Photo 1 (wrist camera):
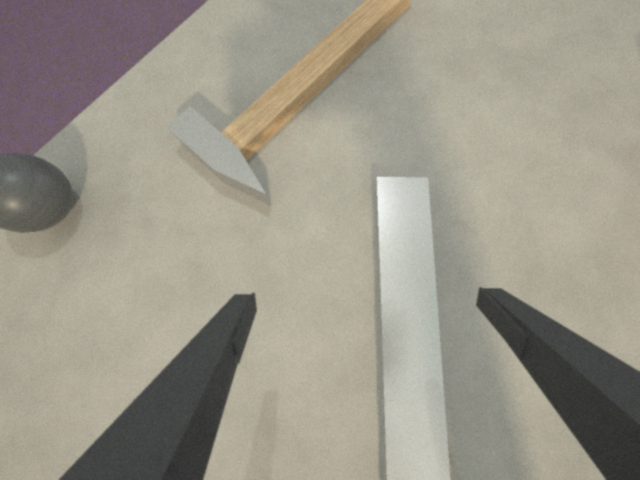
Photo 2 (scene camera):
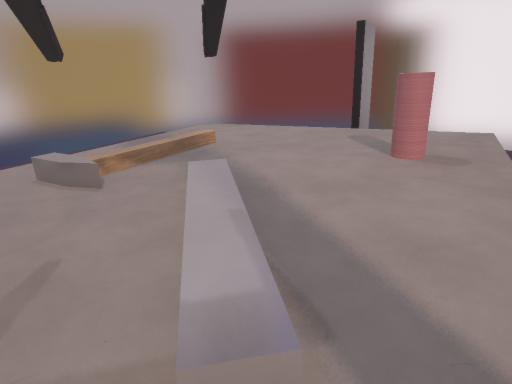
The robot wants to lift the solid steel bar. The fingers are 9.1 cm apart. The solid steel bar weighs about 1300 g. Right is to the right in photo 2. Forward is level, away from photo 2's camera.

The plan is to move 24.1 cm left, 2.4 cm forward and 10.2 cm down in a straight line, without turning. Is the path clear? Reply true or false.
false
